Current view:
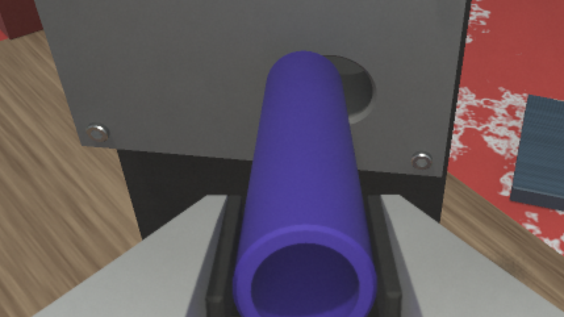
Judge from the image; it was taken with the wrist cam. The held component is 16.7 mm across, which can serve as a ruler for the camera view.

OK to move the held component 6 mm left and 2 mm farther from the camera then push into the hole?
Not yet. That move goes the wrong way. Swing the held component's rear end 5° left and 22° farther from the camera, pivoting on its tip. Move the held component 6 mm right and 2 mm farther from the camera. Then guide it straight in.
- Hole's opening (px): (334, 91)
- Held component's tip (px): (304, 88)
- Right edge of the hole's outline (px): (371, 101)
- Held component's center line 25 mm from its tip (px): (304, 125)
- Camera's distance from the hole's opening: 17.1 cm
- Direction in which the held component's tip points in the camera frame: [-0.15, -0.43, 0.89]
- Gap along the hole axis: 5 mm
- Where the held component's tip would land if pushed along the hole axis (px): (307, 76)
